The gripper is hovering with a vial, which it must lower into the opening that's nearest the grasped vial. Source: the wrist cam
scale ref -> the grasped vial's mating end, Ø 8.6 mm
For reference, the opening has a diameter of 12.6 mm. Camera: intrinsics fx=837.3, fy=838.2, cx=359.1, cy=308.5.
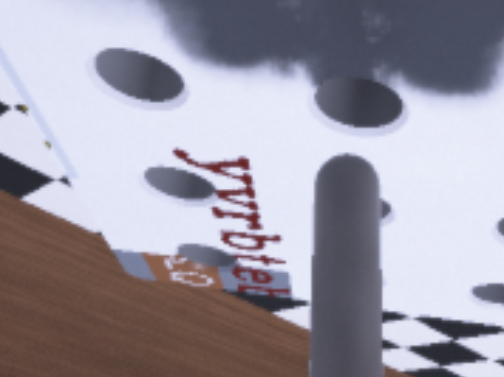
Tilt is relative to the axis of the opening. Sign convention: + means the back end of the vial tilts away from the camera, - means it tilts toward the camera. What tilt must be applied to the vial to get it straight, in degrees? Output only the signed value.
+7

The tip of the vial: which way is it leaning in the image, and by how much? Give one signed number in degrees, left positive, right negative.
7°

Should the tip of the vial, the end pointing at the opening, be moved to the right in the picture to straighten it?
Yes

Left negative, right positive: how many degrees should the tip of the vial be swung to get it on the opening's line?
7°

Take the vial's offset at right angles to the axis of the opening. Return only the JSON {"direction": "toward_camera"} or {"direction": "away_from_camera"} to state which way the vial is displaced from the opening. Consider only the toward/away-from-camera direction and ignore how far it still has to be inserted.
{"direction": "toward_camera"}

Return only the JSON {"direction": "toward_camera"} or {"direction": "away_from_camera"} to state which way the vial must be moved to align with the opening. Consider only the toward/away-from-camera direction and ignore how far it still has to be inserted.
{"direction": "away_from_camera"}

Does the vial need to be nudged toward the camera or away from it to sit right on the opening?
Away from it
